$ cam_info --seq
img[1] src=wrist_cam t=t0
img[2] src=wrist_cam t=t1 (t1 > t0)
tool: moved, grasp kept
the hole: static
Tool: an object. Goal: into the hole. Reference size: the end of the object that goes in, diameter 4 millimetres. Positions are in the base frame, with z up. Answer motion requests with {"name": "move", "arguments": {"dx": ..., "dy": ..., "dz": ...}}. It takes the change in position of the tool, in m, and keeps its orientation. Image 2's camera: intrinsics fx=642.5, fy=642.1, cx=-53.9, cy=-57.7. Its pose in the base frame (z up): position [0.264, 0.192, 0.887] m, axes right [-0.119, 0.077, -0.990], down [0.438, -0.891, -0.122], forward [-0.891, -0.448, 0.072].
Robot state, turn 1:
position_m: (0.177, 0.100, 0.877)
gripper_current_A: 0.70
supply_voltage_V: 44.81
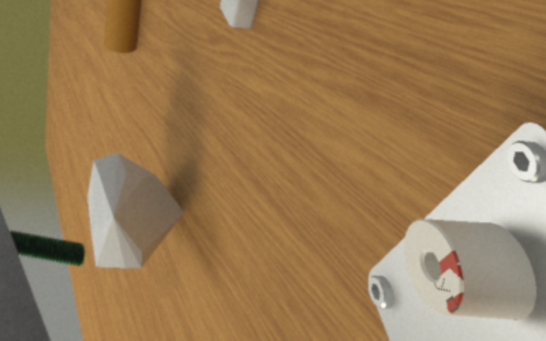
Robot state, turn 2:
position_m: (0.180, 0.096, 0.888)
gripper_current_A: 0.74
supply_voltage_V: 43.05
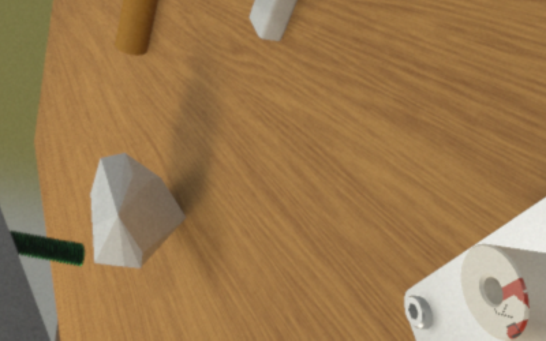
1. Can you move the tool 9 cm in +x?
{"name": "move", "arguments": {"dx": 0.090, "dy": 0.000, "dz": 0.000}}
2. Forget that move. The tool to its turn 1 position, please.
{"name": "move", "arguments": {"dx": -0.003, "dy": 0.004, "dz": -0.011}}
